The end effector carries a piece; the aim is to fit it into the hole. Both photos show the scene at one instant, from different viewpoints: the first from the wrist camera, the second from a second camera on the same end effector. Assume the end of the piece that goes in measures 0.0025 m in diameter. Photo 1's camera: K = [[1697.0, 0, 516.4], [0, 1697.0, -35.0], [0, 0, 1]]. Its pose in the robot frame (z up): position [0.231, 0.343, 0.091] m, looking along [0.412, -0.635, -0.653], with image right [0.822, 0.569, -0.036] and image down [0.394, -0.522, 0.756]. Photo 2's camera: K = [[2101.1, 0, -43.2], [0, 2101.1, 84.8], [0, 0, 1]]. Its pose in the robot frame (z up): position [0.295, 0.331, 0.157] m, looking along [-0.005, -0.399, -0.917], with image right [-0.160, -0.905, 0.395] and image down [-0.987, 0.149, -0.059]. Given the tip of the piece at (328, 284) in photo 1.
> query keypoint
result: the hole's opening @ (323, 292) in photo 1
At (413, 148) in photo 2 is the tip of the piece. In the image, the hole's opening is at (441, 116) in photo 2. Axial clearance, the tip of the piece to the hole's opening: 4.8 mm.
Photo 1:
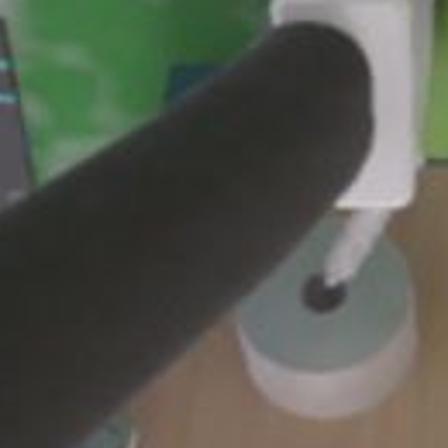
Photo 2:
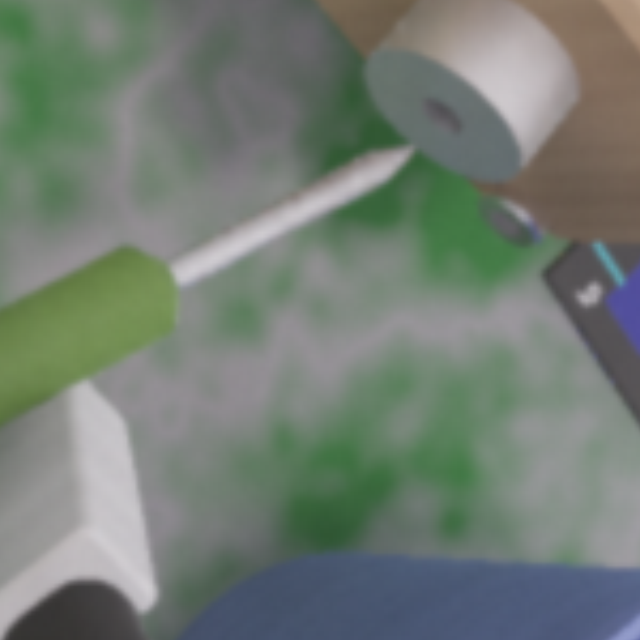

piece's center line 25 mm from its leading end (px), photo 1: (428, 118)
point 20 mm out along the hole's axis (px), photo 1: (299, 152)
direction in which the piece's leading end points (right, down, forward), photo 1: [-0.35, 0.59, 0.73]
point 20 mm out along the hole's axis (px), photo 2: (288, 299)
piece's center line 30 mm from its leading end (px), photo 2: (98, 315)
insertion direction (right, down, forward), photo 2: [0.65, -0.68, 0.33]
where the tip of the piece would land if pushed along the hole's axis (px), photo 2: (449, 105)
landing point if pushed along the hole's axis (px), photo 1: (333, 314)

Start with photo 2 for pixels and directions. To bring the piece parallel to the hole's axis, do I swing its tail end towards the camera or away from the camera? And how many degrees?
away, 10°

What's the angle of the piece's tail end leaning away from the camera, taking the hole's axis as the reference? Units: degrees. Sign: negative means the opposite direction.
-10

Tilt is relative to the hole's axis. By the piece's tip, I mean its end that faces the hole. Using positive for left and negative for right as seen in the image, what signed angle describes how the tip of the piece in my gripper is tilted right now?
-18°

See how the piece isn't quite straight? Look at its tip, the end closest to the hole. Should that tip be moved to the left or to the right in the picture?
Left

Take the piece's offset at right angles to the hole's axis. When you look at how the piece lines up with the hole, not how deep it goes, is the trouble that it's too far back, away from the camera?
No

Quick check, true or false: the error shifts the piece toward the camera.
True
